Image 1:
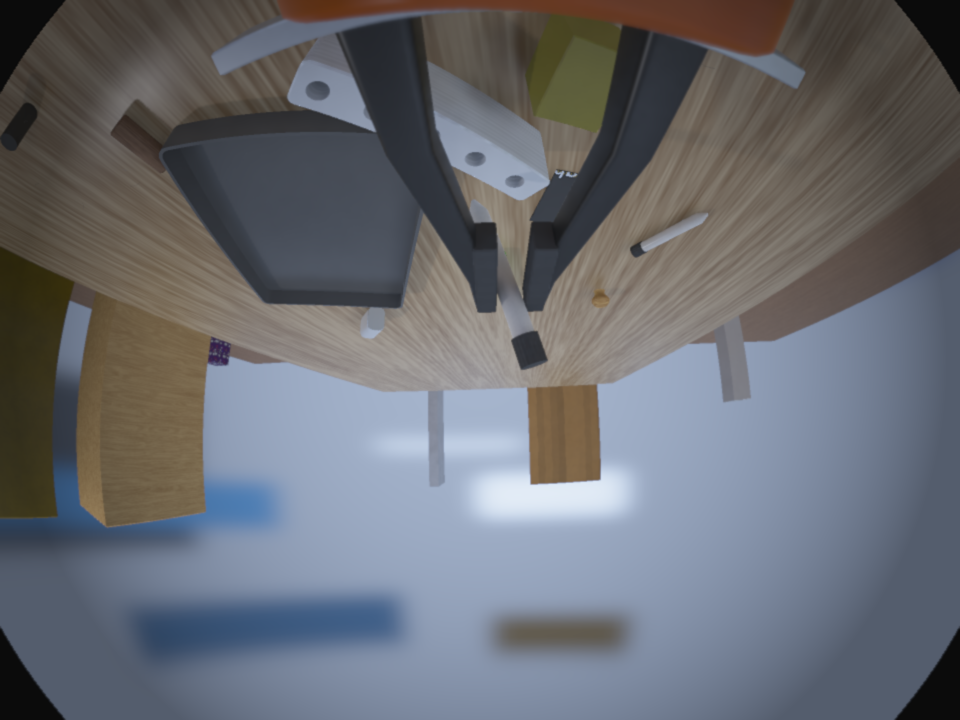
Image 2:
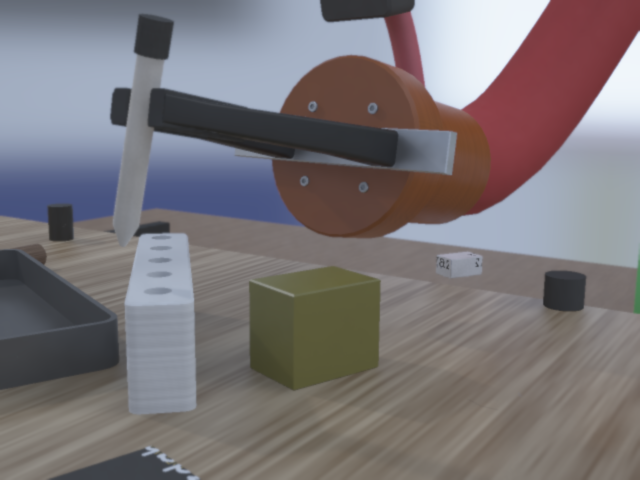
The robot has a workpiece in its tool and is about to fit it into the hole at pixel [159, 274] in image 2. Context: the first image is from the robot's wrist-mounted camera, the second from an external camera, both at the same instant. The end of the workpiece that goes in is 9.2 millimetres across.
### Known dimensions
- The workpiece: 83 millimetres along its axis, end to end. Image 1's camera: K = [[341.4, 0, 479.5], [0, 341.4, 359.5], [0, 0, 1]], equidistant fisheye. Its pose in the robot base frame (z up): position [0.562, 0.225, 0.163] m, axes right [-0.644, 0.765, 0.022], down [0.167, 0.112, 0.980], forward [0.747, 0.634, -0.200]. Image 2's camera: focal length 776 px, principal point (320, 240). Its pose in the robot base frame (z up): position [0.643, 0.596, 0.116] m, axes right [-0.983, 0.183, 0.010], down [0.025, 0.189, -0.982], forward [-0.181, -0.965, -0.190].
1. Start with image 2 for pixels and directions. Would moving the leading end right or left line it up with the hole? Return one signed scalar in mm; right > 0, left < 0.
13.0

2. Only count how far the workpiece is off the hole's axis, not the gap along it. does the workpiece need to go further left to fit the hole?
no

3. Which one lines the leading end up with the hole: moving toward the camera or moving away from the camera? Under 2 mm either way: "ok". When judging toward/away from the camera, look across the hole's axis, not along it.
away

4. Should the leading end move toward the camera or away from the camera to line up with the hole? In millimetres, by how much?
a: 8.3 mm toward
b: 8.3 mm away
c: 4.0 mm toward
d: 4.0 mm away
b

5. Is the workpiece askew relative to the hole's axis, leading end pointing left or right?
left

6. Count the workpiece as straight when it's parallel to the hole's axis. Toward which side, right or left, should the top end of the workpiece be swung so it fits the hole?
left

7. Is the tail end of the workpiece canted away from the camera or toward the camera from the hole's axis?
toward

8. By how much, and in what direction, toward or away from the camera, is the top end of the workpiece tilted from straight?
13° toward the camera
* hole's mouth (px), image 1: (475, 159)
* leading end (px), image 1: (473, 200)
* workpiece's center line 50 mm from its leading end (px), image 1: (508, 291)
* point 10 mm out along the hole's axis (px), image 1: (475, 174)
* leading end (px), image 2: (122, 245)
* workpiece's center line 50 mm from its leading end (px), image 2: (142, 113)
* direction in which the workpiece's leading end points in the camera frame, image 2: [-0.22, 0.91, 0.35]
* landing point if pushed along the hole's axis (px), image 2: (124, 281)
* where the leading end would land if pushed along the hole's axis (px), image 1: (473, 180)
